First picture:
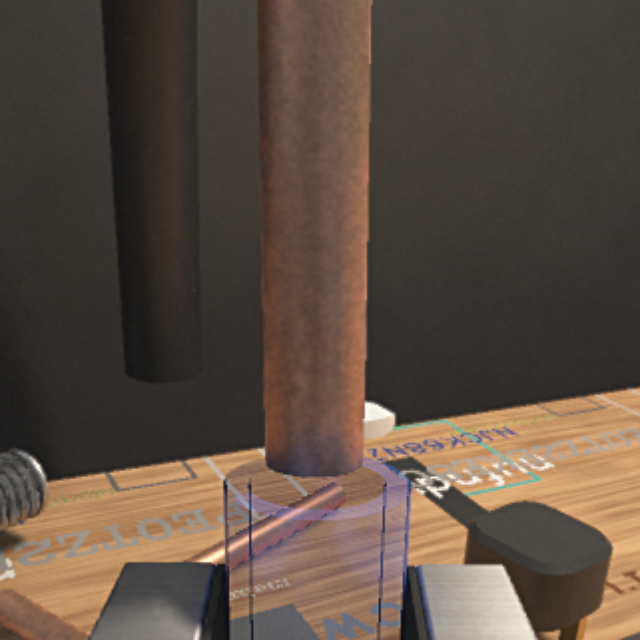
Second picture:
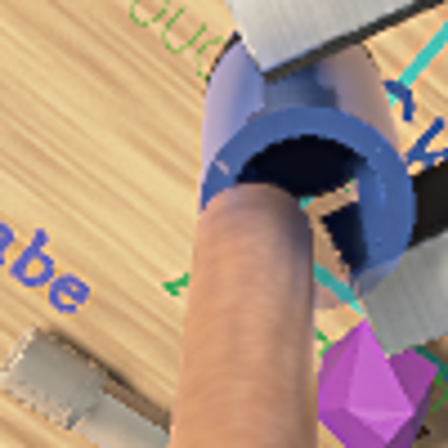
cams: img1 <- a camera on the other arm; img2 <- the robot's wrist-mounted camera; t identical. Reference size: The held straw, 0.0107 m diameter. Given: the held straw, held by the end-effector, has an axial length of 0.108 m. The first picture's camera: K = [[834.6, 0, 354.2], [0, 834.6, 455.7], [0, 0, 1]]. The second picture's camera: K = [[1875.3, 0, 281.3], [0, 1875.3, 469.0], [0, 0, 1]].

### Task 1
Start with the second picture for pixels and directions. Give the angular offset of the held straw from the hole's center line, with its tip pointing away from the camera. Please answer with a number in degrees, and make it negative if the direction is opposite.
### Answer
-1
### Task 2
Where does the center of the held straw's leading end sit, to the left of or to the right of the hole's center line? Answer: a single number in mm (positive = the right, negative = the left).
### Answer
-5
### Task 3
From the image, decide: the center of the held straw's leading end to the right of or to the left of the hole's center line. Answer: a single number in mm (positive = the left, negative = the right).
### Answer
5
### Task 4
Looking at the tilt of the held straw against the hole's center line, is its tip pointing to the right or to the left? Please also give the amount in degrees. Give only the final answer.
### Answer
2° right
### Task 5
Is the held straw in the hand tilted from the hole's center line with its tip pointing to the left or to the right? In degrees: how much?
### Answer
2° right
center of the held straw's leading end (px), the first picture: (314, 461)
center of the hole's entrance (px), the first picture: (317, 482)
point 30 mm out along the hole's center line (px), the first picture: (322, 177)
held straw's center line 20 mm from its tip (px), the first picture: (314, 275)
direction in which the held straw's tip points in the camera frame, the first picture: [-0.01, 0.96, 0.30]
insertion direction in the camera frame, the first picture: [-0.03, 0.94, 0.33]
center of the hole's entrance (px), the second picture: (306, 211)
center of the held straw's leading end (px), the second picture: (254, 239)
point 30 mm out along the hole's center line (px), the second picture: (321, 343)
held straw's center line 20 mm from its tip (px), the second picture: (249, 330)
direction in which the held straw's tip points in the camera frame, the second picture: [0.01, -0.48, 0.88]
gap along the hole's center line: 0 mm
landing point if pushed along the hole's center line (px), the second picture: (254, 237)
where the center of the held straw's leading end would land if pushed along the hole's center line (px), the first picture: (314, 465)
